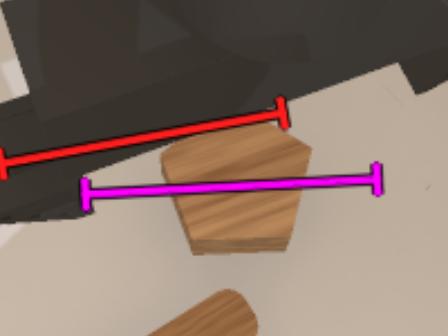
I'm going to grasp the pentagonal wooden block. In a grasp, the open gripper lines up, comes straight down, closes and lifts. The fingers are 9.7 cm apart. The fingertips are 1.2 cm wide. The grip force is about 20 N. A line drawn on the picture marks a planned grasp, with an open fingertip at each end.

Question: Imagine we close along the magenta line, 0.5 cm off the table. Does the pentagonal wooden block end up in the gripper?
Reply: Yes
